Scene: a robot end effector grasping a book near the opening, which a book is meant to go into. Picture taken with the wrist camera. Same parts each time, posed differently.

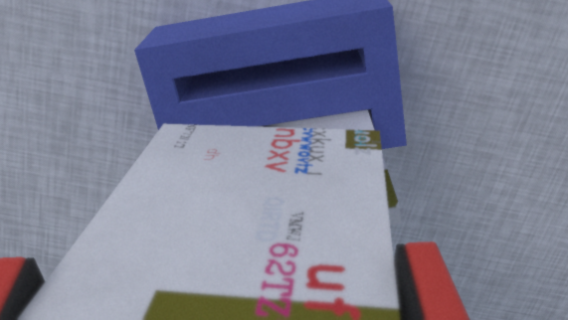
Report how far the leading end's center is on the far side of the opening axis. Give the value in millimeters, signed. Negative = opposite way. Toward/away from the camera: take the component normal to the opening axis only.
8.3

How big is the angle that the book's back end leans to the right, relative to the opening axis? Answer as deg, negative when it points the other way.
-6

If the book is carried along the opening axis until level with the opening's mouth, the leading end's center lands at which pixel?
[272, 96]

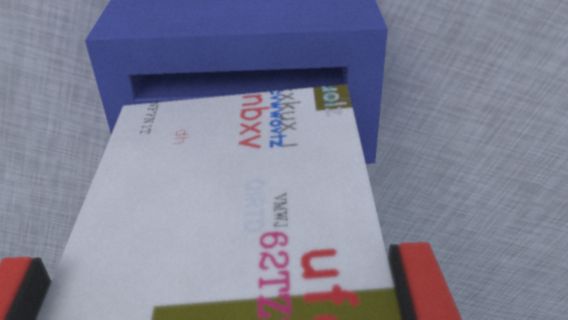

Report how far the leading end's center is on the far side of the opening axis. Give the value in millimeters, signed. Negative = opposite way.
-0.8

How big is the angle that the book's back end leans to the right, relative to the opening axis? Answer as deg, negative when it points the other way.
0

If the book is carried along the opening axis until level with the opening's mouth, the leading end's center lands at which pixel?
[238, 81]

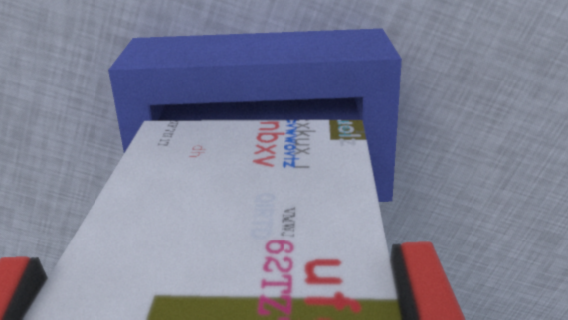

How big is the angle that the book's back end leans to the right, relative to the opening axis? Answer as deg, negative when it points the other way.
-4

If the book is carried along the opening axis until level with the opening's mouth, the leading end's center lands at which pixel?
[254, 115]

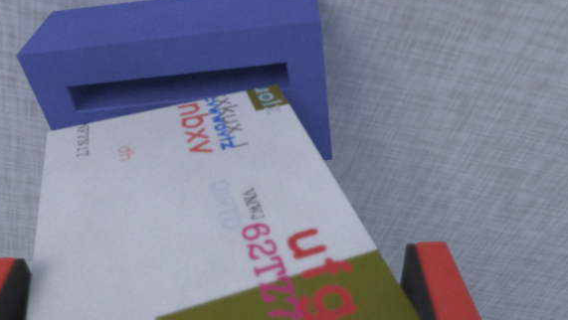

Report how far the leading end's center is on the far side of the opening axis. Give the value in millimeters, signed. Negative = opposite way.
2.7

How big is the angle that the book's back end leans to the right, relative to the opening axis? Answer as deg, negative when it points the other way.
16

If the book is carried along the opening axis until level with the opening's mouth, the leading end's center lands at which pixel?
[175, 93]
